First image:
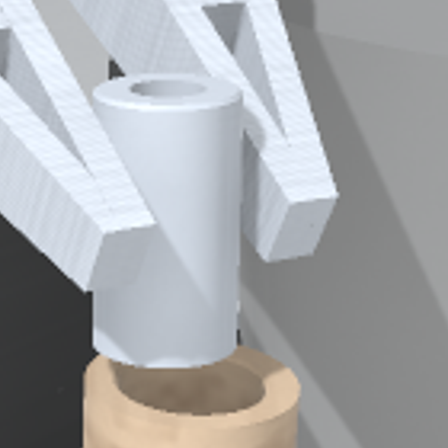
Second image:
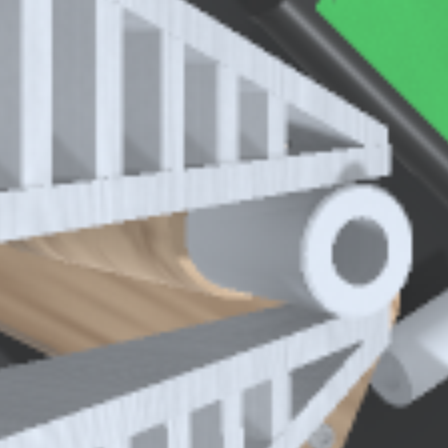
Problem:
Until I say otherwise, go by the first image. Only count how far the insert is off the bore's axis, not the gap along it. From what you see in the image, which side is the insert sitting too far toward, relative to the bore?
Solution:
The left
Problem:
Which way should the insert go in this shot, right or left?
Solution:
It should go right.
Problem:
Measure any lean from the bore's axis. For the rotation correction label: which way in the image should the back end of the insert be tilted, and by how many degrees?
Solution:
Right, 1.9°
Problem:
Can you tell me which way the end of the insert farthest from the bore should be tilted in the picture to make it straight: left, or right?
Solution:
Right
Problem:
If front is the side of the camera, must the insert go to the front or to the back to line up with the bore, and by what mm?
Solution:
To the front, 1.4 mm.
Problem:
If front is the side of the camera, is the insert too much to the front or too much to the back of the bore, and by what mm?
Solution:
Too much to the back, 1.4 mm.
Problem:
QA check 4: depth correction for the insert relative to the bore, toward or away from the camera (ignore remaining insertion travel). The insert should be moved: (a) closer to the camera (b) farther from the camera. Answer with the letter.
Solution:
a
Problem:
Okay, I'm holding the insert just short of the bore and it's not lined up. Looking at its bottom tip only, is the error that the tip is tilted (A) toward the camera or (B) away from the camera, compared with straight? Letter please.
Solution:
A
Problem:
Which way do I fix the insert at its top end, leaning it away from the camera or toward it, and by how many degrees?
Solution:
Toward the camera, 3.0°
